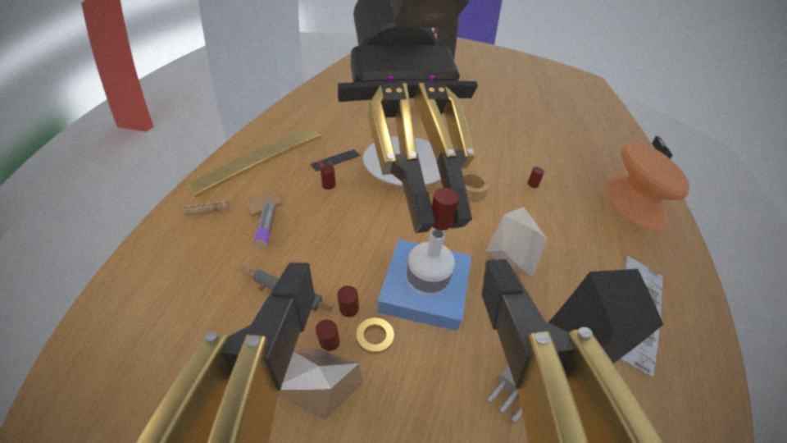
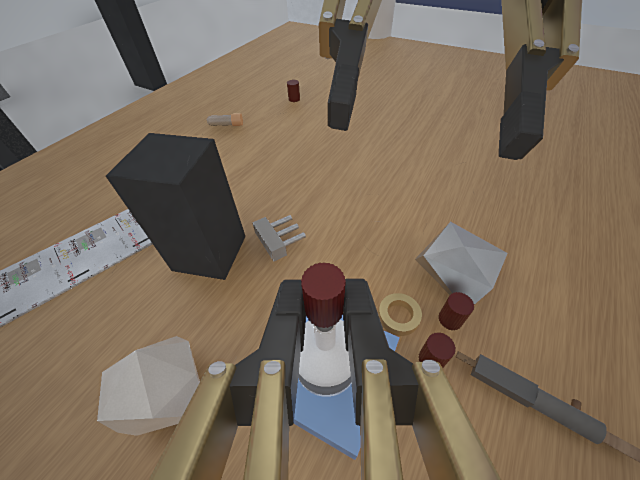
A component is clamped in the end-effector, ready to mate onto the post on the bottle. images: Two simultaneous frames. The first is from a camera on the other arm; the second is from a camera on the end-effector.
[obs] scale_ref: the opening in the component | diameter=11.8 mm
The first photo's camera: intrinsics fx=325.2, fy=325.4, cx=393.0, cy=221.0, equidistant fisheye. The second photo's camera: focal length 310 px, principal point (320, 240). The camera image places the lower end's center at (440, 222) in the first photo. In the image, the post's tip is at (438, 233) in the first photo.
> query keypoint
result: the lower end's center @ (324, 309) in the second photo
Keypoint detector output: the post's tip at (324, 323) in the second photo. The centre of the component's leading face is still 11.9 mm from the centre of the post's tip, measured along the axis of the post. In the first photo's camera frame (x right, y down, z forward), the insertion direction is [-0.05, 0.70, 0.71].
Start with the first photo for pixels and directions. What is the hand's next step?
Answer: It's lined up and straight, so slide it straight on.
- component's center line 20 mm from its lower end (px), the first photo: (445, 199)
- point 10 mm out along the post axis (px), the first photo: (440, 223)
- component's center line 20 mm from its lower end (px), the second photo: (323, 284)
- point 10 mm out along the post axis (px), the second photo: (324, 312)
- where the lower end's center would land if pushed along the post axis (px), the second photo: (324, 322)
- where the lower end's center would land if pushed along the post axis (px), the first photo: (438, 234)
